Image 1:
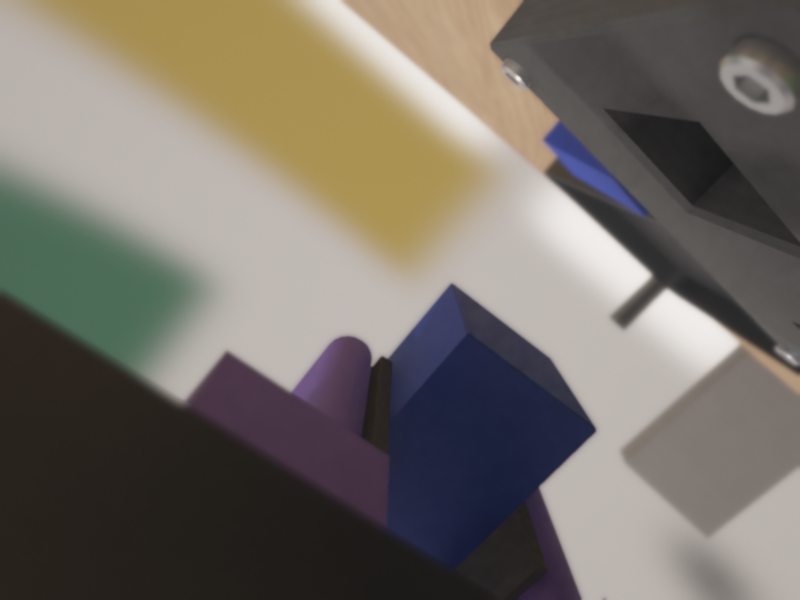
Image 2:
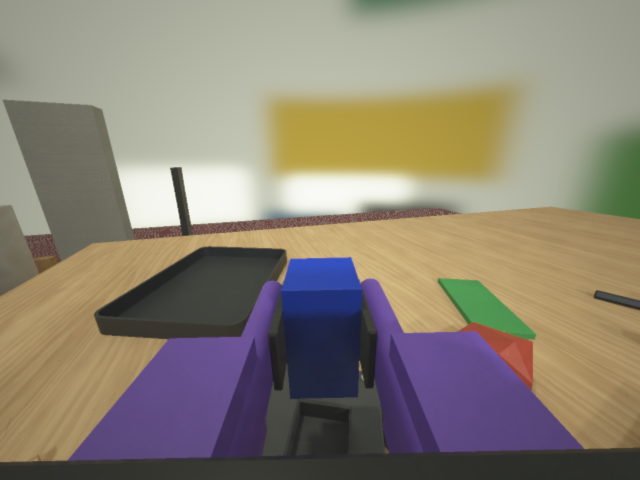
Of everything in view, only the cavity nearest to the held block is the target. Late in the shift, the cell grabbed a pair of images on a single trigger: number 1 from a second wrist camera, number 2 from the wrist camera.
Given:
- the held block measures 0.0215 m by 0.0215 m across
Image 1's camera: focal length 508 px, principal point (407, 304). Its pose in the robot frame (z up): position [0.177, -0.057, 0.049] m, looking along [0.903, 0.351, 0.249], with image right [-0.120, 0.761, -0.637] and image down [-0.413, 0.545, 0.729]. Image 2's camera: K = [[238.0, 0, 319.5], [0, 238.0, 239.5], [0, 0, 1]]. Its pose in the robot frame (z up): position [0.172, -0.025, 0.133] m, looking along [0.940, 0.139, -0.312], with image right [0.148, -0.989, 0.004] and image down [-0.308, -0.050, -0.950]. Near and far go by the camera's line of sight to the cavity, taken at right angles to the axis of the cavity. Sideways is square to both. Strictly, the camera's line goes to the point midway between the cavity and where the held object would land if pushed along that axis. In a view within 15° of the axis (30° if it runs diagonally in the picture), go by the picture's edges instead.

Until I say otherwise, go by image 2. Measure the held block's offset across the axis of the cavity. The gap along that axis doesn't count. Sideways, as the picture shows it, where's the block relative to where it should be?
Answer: Too far right
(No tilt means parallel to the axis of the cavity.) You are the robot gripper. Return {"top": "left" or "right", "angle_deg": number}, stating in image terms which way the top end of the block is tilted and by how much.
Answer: {"top": "left", "angle_deg": 2}
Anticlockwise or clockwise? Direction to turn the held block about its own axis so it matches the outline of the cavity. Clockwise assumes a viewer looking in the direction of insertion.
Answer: clockwise
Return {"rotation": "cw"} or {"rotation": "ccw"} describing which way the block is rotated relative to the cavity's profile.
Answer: {"rotation": "ccw"}
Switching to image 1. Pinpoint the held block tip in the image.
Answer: (517, 347)
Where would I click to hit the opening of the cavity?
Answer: (691, 178)
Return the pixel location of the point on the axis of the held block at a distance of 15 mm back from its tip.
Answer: (449, 420)
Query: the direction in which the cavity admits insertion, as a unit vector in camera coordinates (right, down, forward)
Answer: [0.64, -0.73, -0.25]
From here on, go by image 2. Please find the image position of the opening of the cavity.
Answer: (320, 430)
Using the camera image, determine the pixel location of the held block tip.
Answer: (323, 370)
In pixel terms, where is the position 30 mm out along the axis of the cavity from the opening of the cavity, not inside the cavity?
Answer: (320, 372)
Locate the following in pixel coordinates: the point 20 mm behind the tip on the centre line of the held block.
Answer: (322, 324)
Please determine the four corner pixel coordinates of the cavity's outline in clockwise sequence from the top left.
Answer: (299, 399), (349, 407), (347, 470), (284, 458)
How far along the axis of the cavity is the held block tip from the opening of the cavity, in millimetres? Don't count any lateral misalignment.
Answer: 31.1 mm
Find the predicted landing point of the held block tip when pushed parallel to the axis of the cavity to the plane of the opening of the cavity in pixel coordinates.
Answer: (322, 430)
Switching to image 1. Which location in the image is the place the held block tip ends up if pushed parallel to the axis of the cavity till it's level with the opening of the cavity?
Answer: (687, 173)
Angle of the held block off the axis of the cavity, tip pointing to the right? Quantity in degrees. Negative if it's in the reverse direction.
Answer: -2
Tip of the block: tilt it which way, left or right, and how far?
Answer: 2° to the right
